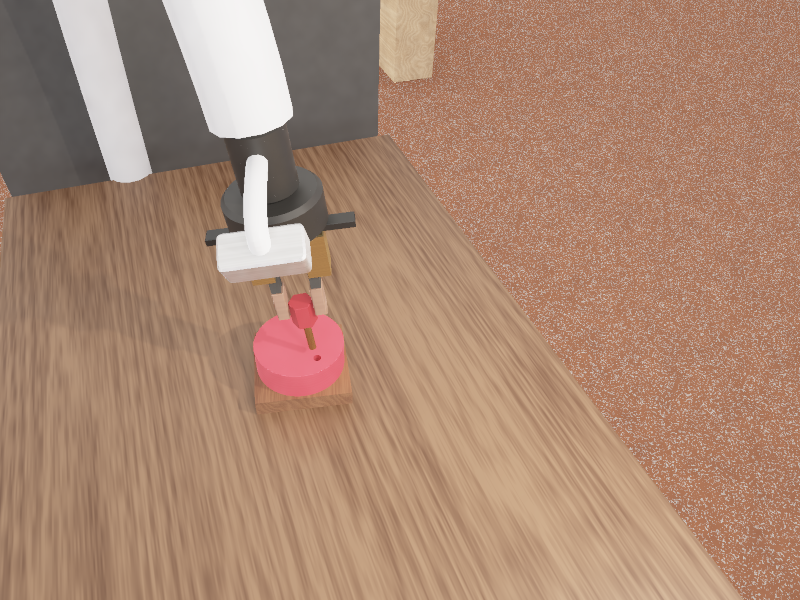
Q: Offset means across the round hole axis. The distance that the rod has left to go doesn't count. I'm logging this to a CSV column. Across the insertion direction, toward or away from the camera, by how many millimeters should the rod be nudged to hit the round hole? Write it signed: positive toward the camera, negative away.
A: 5.8

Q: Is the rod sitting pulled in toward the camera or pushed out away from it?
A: Pushed out away from the camera, 5.8 mm.

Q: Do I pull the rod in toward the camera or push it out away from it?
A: Pull it in toward the camera, 5.8 mm.

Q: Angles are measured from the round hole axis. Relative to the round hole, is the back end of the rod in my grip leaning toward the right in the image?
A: No

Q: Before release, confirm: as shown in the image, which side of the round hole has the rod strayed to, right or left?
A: Left

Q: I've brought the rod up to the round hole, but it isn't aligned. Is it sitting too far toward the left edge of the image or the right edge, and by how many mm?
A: The left edge, 3.2 mm

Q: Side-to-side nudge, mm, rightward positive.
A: 3.2 mm
